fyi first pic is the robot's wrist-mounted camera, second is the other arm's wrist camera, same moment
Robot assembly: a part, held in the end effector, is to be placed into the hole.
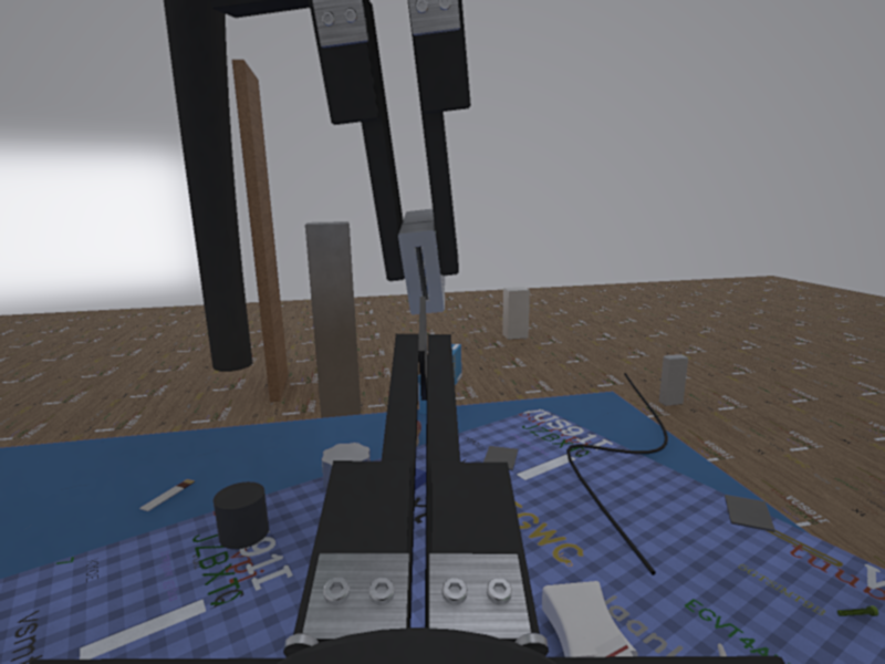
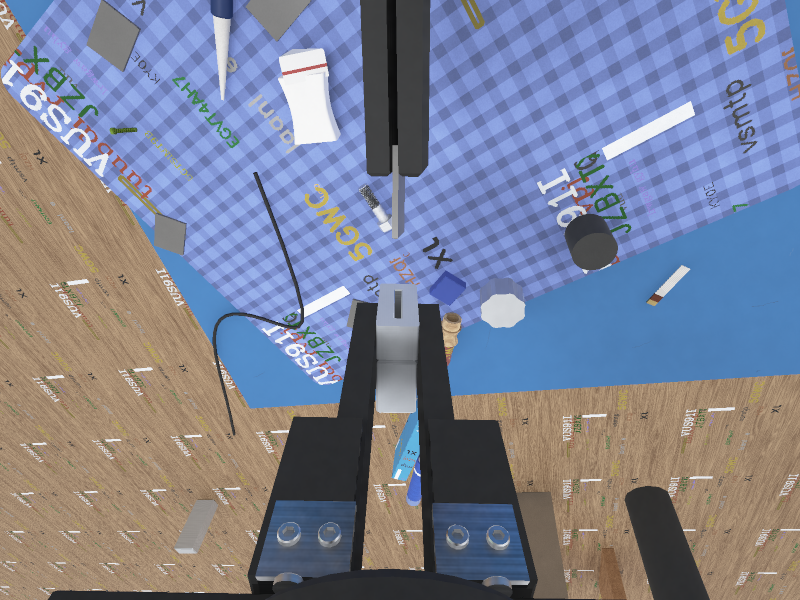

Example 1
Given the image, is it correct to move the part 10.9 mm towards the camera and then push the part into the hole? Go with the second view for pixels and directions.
Not yet. Tilt the part's rear end 11° towards the camera, pivoting on its leading end. Turn it 6° counterclockwise, as seen from its rear end. Then make that move, and push it straight in.
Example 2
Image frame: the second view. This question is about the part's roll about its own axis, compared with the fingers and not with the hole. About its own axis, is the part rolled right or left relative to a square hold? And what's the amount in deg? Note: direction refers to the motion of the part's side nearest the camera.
right, 3°
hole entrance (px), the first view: [422, 274]
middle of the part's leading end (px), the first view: [423, 321]
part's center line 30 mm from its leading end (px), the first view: [422, 372]
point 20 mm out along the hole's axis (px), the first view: [419, 292]
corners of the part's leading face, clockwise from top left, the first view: [420, 296], [425, 296], [427, 344], [422, 344]
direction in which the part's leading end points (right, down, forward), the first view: [-0.02, -0.62, 0.78]
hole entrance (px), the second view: [398, 302]
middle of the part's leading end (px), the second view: [398, 235]
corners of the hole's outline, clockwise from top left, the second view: [395, 289], [401, 290], [401, 317], [394, 317]
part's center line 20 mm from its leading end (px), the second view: [399, 181]
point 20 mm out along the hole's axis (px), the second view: [398, 253]
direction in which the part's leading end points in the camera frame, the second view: [-0.01, 0.97, 0.24]
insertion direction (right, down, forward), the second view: [-0.02, 0.90, 0.43]
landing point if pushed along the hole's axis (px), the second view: [397, 291]
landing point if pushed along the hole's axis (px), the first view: [426, 297]
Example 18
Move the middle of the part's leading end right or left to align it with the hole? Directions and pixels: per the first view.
left
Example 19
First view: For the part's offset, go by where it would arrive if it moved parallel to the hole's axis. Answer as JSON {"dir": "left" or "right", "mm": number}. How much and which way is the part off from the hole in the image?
{"dir": "right", "mm": 2.9}
